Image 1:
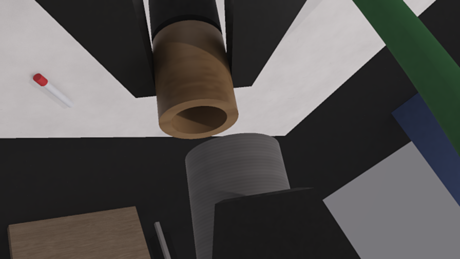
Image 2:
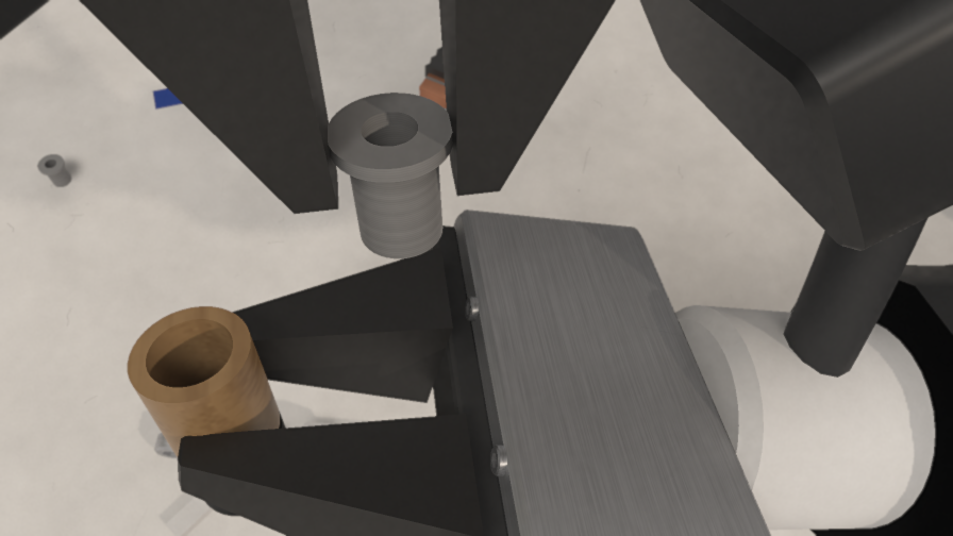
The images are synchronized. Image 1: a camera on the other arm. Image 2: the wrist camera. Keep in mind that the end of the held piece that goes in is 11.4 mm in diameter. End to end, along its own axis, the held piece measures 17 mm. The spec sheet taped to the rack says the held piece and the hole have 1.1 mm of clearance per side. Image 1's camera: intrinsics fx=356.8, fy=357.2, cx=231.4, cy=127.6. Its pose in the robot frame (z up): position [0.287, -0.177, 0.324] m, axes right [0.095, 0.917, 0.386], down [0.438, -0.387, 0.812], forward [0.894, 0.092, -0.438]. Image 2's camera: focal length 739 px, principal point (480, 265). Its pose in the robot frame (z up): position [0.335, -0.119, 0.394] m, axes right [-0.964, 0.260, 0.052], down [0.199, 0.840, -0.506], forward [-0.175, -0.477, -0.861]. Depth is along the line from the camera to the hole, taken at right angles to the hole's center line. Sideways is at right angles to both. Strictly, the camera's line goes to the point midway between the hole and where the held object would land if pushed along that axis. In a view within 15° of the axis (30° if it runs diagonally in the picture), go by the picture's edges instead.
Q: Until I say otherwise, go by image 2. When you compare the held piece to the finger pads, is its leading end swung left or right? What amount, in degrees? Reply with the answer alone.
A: 0 degrees

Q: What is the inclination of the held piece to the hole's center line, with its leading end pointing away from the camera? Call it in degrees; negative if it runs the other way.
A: 0
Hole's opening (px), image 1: (199, 120)
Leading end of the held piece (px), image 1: (232, 154)
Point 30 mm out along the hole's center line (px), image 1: (218, 249)
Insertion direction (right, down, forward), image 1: [-0.17, -0.88, 0.45]
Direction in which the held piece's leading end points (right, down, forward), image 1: [-0.17, -0.88, 0.45]
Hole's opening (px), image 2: (189, 352)
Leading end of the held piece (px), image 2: (401, 229)
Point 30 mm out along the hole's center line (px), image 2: (121, 214)
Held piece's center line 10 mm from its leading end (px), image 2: (394, 172)
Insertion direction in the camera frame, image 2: [0.01, 0.68, 0.73]
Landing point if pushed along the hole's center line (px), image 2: (414, 339)
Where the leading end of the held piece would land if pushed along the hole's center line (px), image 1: (205, 5)
